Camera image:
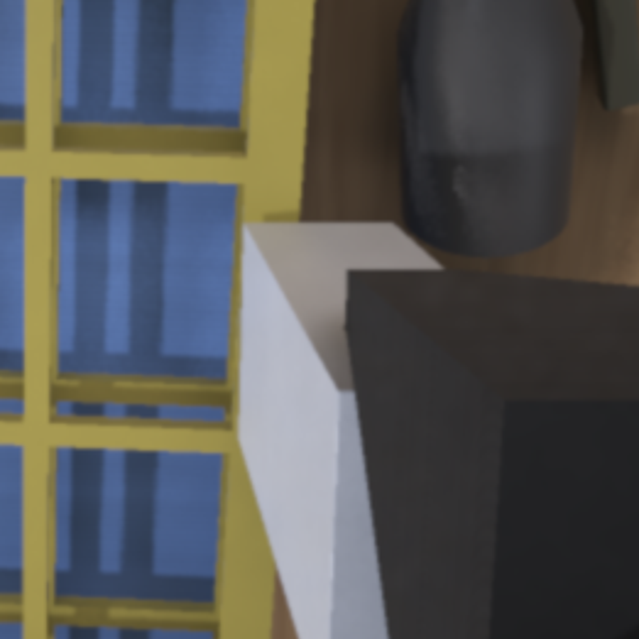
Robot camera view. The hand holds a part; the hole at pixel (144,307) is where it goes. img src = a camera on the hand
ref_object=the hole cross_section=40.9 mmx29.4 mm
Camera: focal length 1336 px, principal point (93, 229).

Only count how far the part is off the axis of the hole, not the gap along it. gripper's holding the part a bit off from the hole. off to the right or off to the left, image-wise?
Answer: to the right
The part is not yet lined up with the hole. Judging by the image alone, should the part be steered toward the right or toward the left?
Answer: Toward the left
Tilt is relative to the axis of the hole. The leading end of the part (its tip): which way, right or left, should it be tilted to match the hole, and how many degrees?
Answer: Right, 3°
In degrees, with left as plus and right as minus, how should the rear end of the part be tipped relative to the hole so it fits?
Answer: +3°
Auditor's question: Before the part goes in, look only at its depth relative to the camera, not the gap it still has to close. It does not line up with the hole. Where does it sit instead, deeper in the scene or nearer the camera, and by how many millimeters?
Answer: Deeper in the scene, 5.2 mm
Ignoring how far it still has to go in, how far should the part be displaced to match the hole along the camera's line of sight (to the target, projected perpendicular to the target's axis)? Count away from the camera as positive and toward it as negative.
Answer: -5.2 mm
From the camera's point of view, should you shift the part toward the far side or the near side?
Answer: The near side
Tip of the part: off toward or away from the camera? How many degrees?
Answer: Away, 5°
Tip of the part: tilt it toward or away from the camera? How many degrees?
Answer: Toward, 5°
